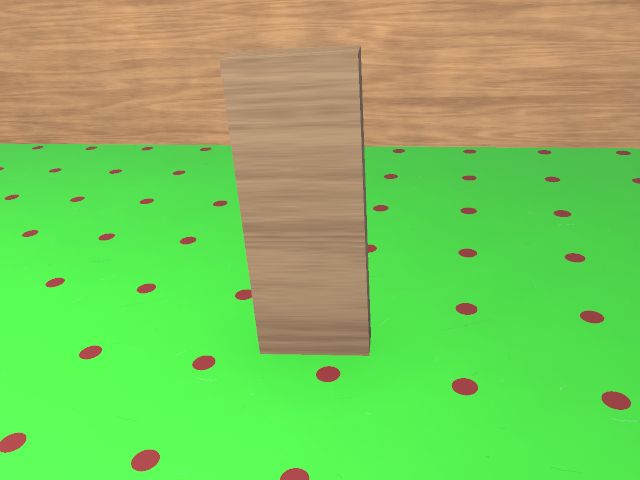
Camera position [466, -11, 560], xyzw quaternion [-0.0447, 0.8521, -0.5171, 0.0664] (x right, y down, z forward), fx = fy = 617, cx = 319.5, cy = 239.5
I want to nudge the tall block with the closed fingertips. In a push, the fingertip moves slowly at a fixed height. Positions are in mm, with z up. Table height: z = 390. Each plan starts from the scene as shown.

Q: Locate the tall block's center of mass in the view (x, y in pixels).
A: [305, 215]

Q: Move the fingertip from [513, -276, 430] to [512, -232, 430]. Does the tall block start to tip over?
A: Yes.

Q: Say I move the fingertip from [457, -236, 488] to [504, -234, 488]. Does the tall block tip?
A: Yes
